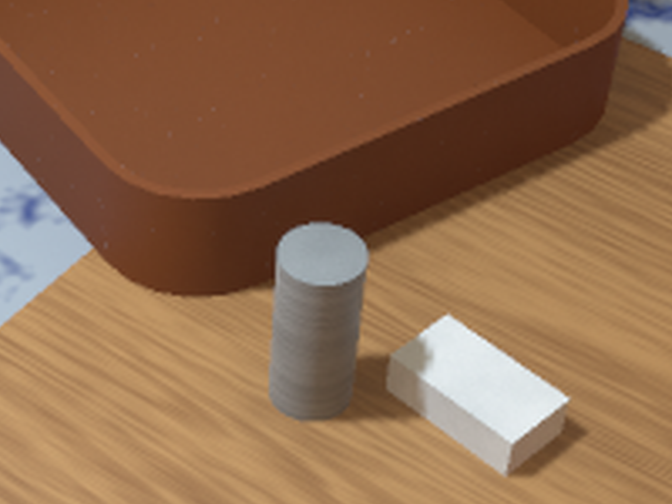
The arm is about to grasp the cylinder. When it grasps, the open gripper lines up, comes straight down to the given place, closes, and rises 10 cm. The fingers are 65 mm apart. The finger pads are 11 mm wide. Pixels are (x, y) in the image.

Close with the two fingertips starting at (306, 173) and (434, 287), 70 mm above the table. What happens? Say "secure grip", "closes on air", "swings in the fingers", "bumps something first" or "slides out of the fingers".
closes on air
